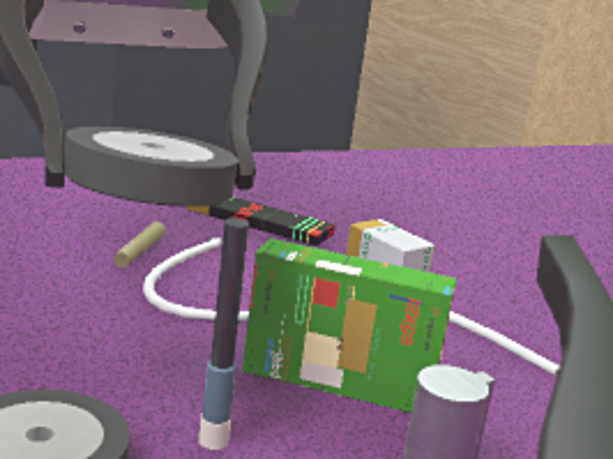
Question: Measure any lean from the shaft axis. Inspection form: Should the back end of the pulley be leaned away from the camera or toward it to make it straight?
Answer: The back end should be leaned 5° toward the camera.
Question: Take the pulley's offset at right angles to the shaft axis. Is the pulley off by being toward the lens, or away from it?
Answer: Away from the lens, 17.6 mm.
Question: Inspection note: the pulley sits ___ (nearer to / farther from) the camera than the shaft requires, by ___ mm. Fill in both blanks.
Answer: Farther from, 17.6 mm
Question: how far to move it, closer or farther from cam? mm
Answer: closer, 17.6 mm
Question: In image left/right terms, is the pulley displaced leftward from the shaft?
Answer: Yes
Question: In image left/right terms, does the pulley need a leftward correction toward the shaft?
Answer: No
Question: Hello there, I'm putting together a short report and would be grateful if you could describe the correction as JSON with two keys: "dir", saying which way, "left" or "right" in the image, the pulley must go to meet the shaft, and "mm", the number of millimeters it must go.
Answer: {"dir": "right", "mm": 26.3}
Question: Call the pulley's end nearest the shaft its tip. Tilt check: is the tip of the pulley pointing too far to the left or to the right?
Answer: left
